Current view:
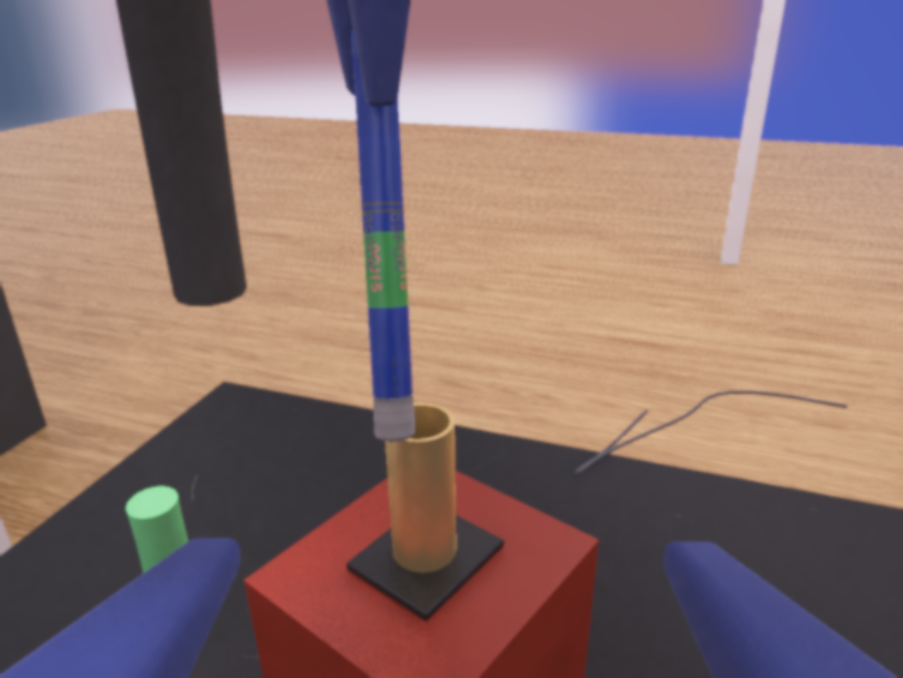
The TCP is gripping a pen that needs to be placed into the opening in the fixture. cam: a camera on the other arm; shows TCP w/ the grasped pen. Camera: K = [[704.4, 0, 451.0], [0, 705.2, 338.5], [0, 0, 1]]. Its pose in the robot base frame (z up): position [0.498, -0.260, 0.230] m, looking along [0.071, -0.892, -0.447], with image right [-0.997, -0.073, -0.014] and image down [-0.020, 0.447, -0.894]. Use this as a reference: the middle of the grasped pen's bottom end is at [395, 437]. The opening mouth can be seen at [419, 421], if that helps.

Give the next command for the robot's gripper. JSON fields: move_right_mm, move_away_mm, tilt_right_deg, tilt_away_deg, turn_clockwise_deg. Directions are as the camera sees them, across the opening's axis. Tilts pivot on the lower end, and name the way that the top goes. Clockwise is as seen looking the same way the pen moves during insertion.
{"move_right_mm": 6.5, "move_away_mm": 12.6, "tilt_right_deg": 0, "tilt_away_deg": -18, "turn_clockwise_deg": 0}
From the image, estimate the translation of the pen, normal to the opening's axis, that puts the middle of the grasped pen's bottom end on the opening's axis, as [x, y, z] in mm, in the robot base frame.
[-4.4, -13.4, 0.0]
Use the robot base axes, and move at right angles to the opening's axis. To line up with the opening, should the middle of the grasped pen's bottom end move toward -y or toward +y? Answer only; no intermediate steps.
-y
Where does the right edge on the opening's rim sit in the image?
[449, 419]
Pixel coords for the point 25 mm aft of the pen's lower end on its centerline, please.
[389, 339]
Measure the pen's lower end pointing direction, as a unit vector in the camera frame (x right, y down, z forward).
[0.04, 0.99, 0.15]
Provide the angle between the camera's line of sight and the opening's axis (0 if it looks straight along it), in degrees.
56.8
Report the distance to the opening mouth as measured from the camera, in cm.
19.3 cm
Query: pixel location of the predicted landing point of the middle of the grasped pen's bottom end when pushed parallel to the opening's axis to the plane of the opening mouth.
[396, 450]
